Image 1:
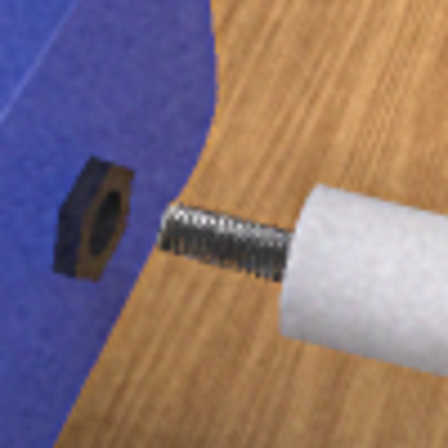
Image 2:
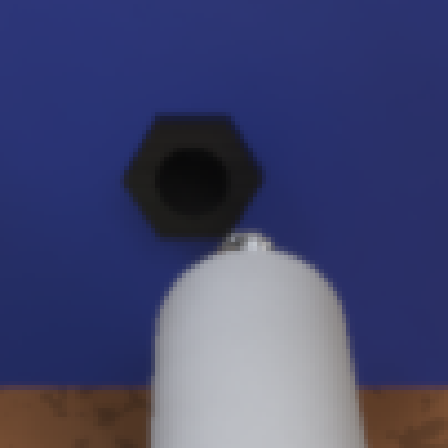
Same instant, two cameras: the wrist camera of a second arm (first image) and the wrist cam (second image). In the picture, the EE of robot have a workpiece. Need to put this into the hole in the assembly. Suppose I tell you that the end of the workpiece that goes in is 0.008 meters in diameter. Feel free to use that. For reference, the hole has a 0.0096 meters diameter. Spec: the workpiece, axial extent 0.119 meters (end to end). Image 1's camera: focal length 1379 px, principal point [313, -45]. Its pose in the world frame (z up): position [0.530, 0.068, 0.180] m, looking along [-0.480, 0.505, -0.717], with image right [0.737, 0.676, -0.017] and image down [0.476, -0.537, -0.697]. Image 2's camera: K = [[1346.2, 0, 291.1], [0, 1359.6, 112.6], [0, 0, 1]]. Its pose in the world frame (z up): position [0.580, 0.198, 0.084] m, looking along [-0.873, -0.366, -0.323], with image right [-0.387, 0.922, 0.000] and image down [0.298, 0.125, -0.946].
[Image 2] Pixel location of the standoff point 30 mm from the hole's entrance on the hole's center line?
[172, 286]
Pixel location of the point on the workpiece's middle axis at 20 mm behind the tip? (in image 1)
[300, 259]
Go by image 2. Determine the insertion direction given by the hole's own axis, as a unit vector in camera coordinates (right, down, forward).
[0.00, -0.32, 0.95]
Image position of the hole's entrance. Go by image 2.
[192, 182]
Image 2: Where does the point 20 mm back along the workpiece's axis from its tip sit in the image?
[251, 334]
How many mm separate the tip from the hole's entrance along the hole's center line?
5 mm
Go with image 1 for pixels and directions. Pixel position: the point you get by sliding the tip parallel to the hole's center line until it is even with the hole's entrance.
[134, 216]
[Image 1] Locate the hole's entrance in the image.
[105, 223]
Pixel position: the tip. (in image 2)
[246, 259]
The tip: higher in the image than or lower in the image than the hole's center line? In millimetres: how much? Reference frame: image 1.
2 mm higher
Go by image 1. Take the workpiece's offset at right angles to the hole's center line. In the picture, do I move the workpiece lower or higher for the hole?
Move it lower in the picture.
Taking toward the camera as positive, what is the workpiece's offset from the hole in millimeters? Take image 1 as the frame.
-11 mm
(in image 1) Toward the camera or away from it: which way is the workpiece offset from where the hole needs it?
Away
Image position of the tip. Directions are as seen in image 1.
[166, 226]
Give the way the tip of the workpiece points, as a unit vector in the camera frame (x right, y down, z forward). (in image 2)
[-0.05, -0.32, 0.95]
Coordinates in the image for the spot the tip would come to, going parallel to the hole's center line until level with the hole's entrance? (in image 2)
[248, 243]
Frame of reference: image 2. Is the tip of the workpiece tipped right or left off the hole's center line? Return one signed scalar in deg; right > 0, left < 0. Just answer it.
-3
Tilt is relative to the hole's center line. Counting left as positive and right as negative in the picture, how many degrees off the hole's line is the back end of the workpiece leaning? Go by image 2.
-3°
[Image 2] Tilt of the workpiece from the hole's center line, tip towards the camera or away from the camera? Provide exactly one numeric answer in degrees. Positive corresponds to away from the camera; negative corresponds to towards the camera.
1
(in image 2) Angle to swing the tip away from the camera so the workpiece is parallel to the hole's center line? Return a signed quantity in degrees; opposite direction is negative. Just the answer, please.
-1
